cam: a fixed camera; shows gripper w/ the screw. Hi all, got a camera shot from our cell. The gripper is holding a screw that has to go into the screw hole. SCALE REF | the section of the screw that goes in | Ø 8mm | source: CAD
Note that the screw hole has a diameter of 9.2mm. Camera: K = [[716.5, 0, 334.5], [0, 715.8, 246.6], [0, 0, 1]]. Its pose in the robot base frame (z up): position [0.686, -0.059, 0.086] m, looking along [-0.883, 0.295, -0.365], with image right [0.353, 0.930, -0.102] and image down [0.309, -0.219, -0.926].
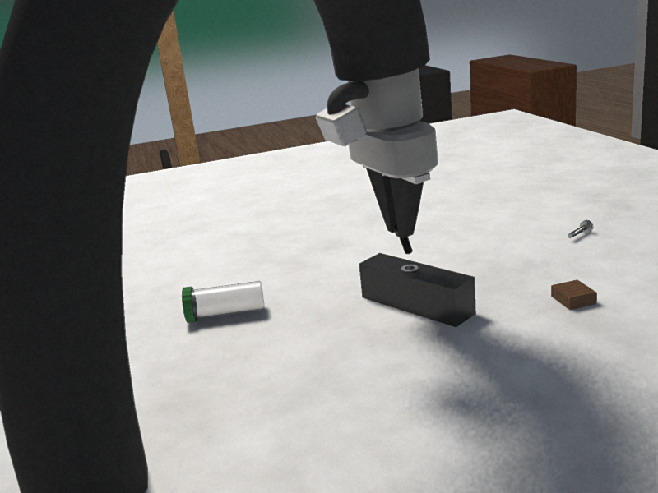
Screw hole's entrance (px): [409, 267]
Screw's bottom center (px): [408, 251]
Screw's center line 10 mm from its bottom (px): [405, 243]
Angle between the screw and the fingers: 19°
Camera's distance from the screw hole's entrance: 66.9 cm
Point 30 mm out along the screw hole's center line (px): [407, 237]
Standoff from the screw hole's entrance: 15.8 mm
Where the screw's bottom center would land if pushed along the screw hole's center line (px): [409, 267]
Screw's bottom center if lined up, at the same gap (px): [408, 252]
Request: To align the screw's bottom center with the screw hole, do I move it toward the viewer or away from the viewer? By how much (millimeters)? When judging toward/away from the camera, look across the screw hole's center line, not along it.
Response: Can't tell exactly from this view: somewhere between 3.0 mm toward and 7.0 mm away. A closer look or another angle would help.
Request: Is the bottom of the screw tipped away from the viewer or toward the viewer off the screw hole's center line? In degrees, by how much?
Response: Unclear from this view: somewhere between 1° toward and 29° away. A closer look or another angle would help.
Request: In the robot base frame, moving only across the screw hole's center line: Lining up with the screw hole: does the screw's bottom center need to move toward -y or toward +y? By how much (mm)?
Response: 0.4 mm -y
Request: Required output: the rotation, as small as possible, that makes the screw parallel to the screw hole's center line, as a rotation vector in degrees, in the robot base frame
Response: [-18, -11, 0]
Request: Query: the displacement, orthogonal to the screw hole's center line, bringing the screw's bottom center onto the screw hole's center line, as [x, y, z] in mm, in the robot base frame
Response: [0.5, -0.4, 0.0]
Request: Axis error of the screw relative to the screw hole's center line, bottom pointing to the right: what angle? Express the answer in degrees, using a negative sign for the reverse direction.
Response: 12
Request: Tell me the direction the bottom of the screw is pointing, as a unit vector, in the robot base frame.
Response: [-0.19, 0.31, -0.93]
